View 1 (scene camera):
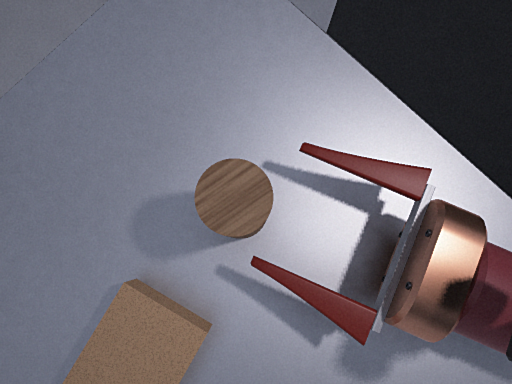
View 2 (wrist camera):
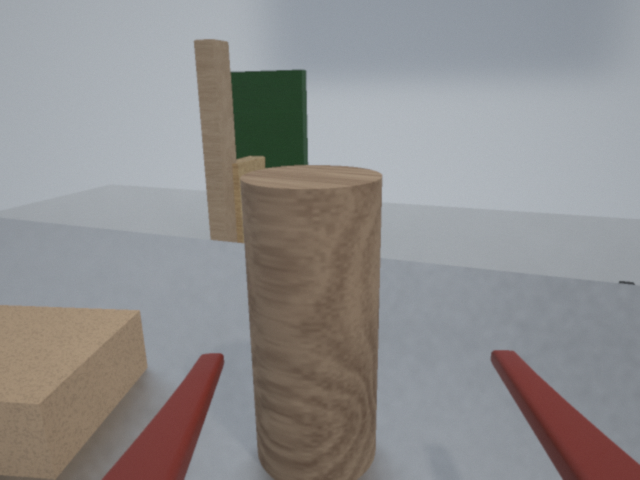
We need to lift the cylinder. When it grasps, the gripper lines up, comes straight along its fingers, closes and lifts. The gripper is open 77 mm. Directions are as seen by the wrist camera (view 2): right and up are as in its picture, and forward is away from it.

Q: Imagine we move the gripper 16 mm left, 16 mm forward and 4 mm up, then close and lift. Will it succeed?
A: Yes.
